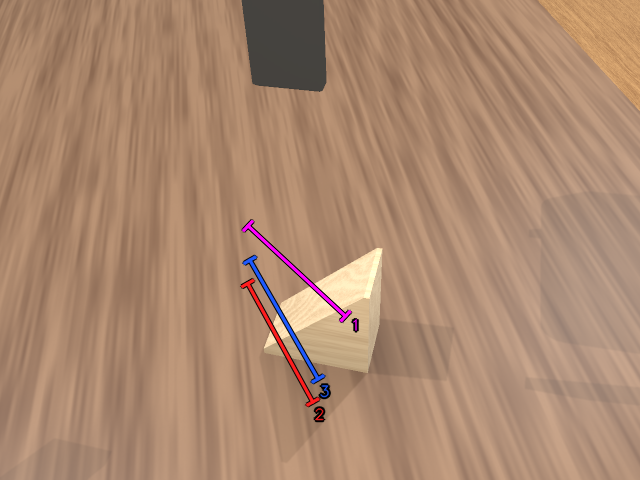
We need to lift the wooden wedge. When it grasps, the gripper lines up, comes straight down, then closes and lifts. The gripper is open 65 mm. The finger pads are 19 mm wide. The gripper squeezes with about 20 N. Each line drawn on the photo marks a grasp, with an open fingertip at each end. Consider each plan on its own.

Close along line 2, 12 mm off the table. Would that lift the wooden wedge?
No

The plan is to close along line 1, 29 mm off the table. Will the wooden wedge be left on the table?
Yes
